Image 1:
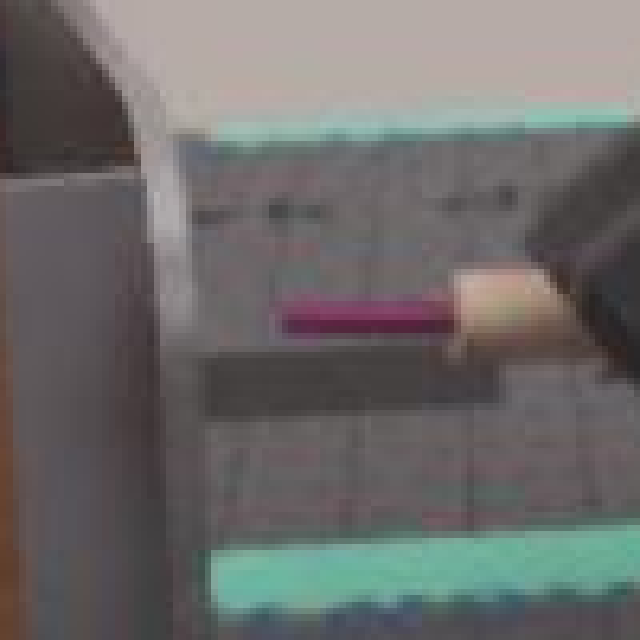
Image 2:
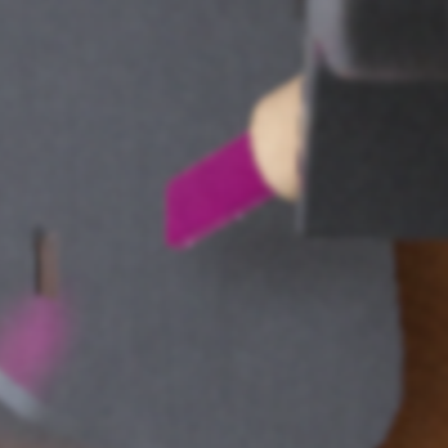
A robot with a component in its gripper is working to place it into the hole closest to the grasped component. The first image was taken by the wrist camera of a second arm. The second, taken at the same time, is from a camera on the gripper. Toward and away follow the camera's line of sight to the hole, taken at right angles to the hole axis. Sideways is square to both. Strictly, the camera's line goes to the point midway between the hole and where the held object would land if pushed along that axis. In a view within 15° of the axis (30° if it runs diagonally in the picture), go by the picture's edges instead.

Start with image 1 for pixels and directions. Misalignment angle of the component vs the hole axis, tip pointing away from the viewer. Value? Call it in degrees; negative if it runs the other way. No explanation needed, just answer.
3
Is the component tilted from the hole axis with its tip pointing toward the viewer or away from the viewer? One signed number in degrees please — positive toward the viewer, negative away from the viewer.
-3
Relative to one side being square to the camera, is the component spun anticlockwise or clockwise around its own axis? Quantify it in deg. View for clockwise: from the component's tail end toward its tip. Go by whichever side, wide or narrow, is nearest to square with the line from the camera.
Unclear from this view: probably between 6° anticlockwise and 44° anticlockwise. A closer look or another angle would help.
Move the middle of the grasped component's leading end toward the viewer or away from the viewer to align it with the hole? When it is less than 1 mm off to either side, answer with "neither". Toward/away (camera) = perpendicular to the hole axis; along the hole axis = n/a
Toward
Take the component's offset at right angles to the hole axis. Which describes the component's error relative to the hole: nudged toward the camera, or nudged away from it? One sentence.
It's nudged away from the camera.
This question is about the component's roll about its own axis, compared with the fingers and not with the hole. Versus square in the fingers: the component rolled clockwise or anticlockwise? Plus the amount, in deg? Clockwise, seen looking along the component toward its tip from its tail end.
0°
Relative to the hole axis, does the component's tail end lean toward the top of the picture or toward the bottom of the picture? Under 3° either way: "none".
Down
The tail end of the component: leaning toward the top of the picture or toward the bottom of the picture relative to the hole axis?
Down
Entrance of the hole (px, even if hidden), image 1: [170, 247]
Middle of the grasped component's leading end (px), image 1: [278, 319]
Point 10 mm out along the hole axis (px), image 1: [325, 232]
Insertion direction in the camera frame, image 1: [-0.95, 0.07, -0.29]
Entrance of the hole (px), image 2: [46, 261]
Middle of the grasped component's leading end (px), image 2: [173, 216]
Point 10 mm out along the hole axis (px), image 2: [127, 191]
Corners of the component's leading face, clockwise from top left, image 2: [166, 180], [181, 186], [180, 252], [165, 246]
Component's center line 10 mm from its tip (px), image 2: [271, 156]
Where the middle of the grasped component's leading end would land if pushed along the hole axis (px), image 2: [117, 262]
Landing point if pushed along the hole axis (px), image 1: [171, 330]
